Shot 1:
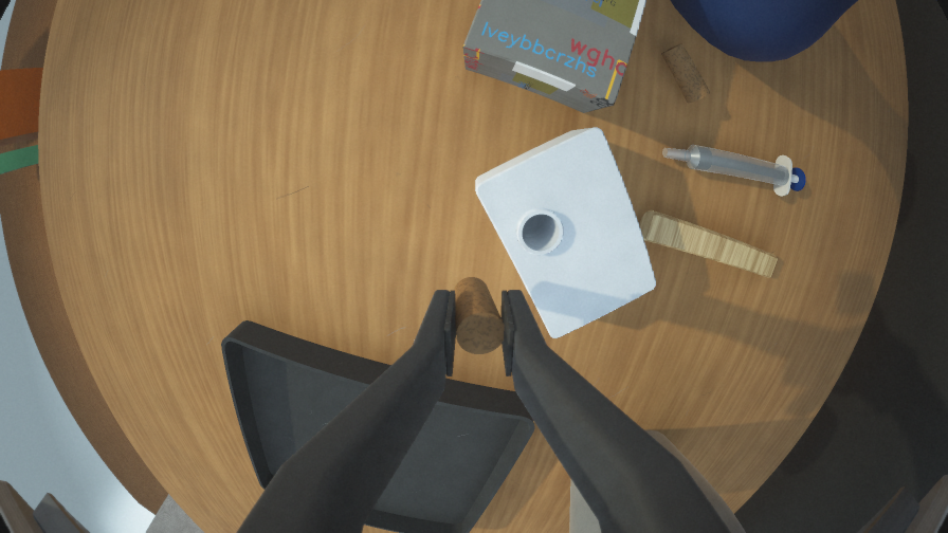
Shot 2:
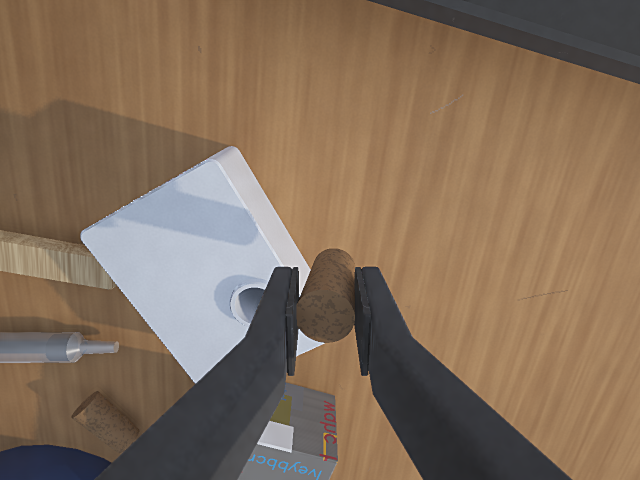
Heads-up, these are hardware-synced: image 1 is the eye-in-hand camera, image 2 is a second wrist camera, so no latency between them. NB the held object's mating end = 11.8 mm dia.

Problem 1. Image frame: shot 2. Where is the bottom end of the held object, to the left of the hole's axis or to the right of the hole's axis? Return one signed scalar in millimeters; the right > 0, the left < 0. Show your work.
Tip at (334, 267), hole at (255, 306)
Gap along the axis ≈ 10.0 mm
Pushed straight in, it lands at (333, 253)
Its miss has a component of 68.9 px to the right
Scale that way ≈ 3.41 px/mm
Offset = 68.9 / 3.41 = 20.2 mm
So: +20.2

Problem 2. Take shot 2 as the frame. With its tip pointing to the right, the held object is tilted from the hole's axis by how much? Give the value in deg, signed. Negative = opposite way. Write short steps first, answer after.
Tip at (334, 267)
20 mm back along its center line: (326, 306)
If it were straight, that would be at (337, 306)
The difference has a component of 10.3 px to the left
At about 4.61 px/mm, that's 10.3 / 4.61 = 2.2 mm
Its rear end leans asin(2.2 / 20) = 6° that way, so its tip points to the right
So: +6

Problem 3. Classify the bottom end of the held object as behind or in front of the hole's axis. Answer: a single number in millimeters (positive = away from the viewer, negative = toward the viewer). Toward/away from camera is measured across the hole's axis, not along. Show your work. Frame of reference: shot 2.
Shot 2: tip at (334, 267), hole at (255, 306)
Shot 1: tip at (470, 293), hole at (540, 232)
Let g be the gap along the axis, d the offset away from shot 2's camera, and s the offset to the right in shot 2
s ≈ 20.2 mm
In shot 2 it looks -14.9 mm out along the axis: 0.52 g + 0.84 d - 0.13 s = -14.9
In shot 1 it looks 2.1 mm out along the axis: 0.32 g - 0.64 d - 0.7 s = 2.1
Solving: g = 9.6 mm, d = -20.6 mm
So: -20.6
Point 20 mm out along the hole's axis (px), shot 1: (554, 251)
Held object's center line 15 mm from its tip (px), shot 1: (476, 316)
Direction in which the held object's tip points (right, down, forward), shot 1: [-0.11, -0.35, 0.93]
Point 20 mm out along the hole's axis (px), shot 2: (243, 346)
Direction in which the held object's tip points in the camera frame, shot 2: [0.11, -0.34, 0.93]
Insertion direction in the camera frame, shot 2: [0.00, -0.35, 0.94]
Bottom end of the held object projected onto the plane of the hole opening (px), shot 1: (471, 281)

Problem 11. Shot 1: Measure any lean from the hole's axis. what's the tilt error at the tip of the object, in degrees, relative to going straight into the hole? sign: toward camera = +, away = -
+2°

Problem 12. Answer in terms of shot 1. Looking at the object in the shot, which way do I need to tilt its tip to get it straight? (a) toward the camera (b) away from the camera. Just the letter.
b
